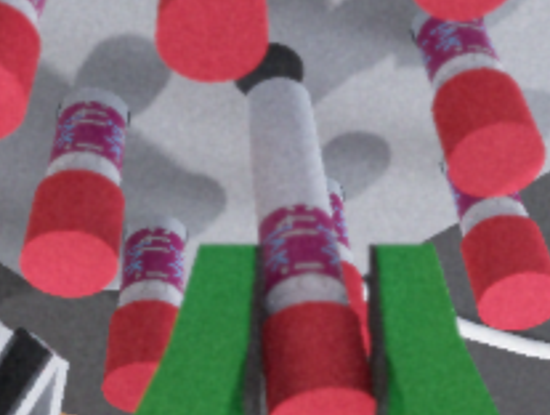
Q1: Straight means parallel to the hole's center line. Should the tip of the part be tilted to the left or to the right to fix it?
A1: The tip should be tilted to the right.

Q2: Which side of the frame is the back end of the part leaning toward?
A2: Right

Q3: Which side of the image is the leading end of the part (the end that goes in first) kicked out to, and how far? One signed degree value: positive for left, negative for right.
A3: 2°

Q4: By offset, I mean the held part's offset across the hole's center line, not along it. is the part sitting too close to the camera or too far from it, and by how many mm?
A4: too far from the camera, 6.5 mm

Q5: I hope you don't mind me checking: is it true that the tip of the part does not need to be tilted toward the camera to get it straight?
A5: Yes

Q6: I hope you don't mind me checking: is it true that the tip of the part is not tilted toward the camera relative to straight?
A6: No

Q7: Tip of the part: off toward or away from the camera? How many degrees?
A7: Toward, 3°

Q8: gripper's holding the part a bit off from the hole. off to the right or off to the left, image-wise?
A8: to the right
